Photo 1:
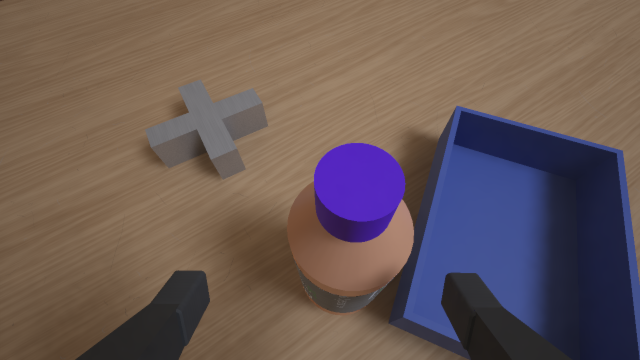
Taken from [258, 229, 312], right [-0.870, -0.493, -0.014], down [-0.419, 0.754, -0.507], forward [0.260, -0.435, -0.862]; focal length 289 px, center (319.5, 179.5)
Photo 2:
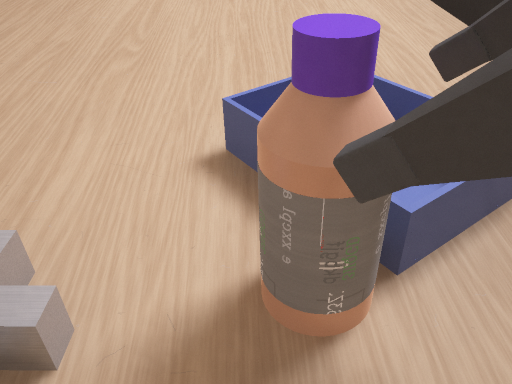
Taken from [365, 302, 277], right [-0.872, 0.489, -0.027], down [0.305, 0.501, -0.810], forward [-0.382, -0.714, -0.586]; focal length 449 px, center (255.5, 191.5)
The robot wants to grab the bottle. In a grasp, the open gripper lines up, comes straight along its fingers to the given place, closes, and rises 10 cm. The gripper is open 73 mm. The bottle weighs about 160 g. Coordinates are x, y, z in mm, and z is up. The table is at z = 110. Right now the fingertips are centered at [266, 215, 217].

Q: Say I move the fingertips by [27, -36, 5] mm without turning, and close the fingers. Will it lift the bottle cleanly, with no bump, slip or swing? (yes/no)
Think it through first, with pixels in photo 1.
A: Open fingertips: [212, 159] and [406, 159]
Their height above the table: 113 mm
Way in: clear.
The fingers overlap it by 26 mm from their tips.
Width at the pads: 27 mm
Once gripped, the pads press on it about 10° from head-on.
Weight: about 160 g
Center of mass: [344, 249]
The pads can hold that.
Answer: yes
